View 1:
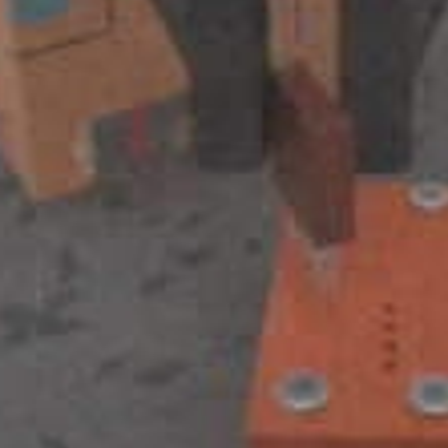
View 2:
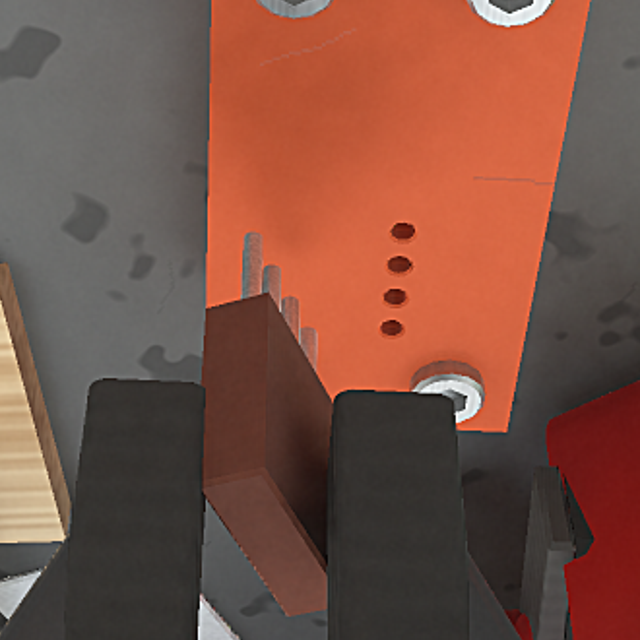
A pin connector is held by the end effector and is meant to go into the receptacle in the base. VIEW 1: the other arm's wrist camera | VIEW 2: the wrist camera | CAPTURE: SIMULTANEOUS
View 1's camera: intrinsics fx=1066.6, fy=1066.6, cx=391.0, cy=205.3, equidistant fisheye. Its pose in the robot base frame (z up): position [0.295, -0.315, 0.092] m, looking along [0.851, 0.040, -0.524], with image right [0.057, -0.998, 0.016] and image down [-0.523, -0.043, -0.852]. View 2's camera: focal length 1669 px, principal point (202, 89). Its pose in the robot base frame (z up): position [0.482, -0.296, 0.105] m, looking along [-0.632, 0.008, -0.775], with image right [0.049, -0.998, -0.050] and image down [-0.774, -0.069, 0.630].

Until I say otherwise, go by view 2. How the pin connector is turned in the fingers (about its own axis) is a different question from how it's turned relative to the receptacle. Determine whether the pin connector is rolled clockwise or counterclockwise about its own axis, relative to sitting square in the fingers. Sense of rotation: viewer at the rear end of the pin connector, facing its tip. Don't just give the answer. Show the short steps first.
Across its tip, its midline runs from (272, 289) to (290, 284)
Square in the fingers, that would run from (271, 286) to (290, 287)
So it's rolled about 24° counterclockwise
Answer: counterclockwise

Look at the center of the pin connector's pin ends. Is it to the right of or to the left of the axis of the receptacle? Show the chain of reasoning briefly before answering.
Tip at (281, 286), receptacle at (397, 282)
Gap along the axis ≈ 6.0 mm
Pushed straight in, it lands at (282, 229)
Its miss has a component of 114.0 px left
Scale that way ≈ 13.27 px/mm
Offset = 114.0 / 13.27 = 8.6 mm
Answer: left

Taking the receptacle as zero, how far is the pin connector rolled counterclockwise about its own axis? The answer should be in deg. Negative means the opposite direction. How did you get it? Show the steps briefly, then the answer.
Across its tip, its midline runs from (272, 289) to (290, 284)
Matched to the receptacle, that would run from (271, 286) to (290, 287)
So it's rolled about 24° counterclockwise
Answer: 24

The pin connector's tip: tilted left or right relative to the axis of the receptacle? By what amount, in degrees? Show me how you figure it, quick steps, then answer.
Tip at (281, 286)
20 mm back along its center line: (276, 521)
If it were straight, that would be at (276, 517)
The difference has a component of 0.5 px left
At about 15.95 px/mm, that's 0.5 / 15.95 = 0.0 mm
Its rear end leans asin(0.0 / 20) = 0° that way
Answer: 0°

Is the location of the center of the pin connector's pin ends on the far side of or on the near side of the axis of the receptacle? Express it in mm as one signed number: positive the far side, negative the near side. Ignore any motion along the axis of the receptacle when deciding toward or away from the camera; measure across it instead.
-5.8

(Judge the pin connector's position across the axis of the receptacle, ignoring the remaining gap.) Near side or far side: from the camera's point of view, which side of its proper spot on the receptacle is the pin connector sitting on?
Near side
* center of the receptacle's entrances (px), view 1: (389, 335)
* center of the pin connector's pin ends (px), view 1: (313, 265)
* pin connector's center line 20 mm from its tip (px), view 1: (308, 111)
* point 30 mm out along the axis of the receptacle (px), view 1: (393, 99)
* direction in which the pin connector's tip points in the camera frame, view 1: [-0.02, 0.84, 0.54]
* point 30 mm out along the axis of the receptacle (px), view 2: (416, 627)
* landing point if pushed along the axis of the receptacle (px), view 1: (314, 306)
